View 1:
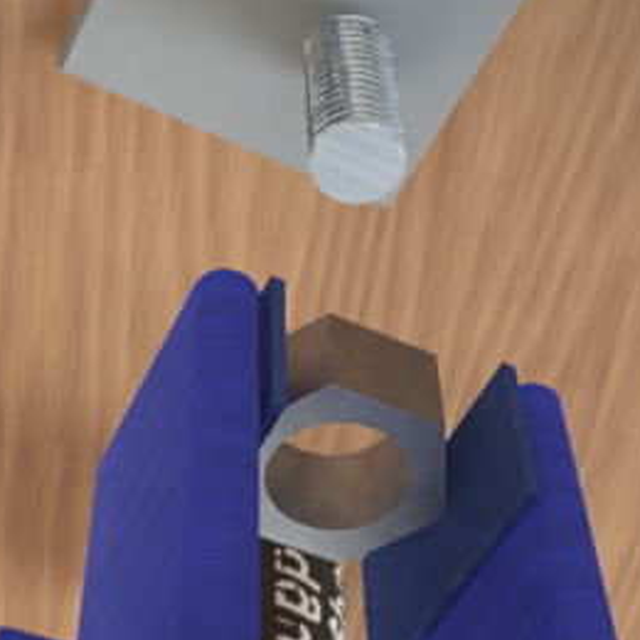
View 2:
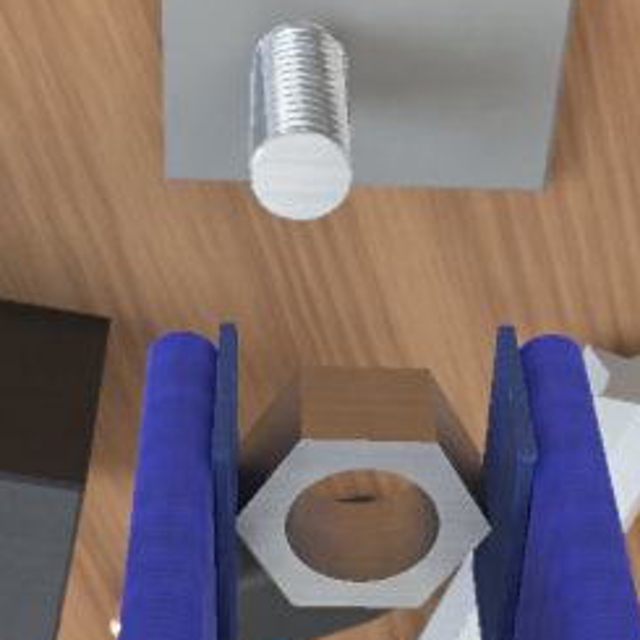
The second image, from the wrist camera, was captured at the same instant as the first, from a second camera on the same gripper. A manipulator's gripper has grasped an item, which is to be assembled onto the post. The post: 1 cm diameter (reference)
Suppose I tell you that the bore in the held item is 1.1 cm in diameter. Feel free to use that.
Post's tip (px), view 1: (357, 164)
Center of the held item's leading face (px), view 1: (334, 403)
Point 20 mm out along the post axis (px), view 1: (367, 285)
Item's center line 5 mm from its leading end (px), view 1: (336, 446)
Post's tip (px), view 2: (301, 178)
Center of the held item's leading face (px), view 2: (358, 449)
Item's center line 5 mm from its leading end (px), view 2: (360, 493)
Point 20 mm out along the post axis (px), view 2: (302, 302)
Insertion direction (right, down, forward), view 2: [-0.03, -0.61, 0.79]
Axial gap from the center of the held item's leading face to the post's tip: 38.4 mm
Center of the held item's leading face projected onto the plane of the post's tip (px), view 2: (345, 181)
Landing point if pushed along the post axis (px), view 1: (321, 146)
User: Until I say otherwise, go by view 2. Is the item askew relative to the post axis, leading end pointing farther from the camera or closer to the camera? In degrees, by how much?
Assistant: 0.0°
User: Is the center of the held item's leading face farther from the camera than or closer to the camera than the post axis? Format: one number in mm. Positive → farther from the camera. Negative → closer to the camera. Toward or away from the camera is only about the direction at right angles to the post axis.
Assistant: 0.5
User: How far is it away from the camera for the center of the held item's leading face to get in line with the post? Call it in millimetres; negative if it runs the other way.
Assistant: -0.5
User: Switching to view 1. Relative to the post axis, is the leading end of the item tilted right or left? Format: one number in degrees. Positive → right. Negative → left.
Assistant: 0.0
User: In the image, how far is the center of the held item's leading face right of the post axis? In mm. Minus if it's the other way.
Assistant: -3.4
